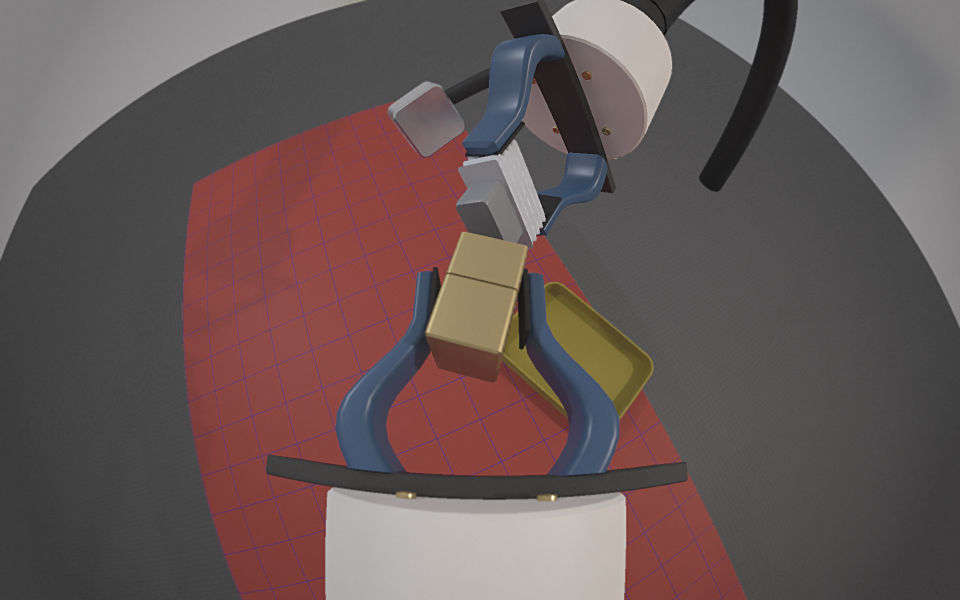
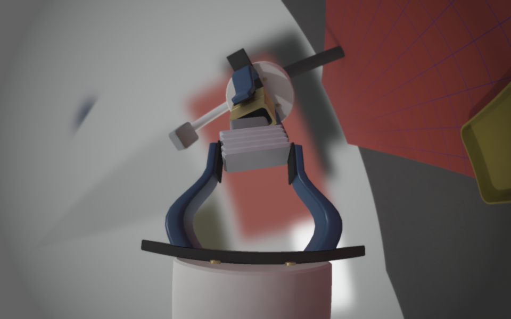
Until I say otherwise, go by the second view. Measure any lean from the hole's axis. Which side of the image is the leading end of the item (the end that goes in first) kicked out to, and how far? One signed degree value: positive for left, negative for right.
12°

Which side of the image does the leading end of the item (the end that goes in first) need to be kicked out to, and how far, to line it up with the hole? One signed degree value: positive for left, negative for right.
-12°

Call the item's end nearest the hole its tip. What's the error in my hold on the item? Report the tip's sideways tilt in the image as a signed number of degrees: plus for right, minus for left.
-12°

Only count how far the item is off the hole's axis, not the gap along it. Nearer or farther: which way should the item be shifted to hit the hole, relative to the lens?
Farther

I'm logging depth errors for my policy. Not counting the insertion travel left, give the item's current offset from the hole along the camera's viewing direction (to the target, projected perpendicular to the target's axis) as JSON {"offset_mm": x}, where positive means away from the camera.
{"offset_mm": -6.3}

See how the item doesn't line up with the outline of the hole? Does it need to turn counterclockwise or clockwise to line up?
counterclockwise

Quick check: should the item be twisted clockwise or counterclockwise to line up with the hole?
counterclockwise

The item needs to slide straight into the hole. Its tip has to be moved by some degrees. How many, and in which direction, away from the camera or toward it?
3 degrees, away from the camera.

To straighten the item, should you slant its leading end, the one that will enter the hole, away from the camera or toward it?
away

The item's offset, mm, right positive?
-3.5 mm

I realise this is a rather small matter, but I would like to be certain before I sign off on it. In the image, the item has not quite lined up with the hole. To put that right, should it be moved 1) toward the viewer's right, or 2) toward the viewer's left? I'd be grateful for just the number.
1
